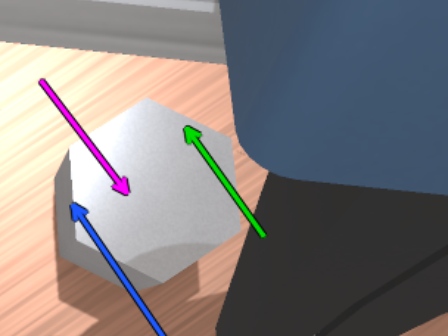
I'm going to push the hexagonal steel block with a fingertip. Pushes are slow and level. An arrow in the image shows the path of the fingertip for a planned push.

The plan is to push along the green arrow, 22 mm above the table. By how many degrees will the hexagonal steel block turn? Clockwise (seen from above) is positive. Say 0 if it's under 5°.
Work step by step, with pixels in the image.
The push goes from [263, 235] to [187, 128].
In the image, it goes mostly up.
The center of mass is at [138, 202]. Projected to the push's height, it's at [142, 199].
The push's line passes right of the center of mass.
Pushing up, right of the center of mass, turns it counterclockwise.
Answer: -24
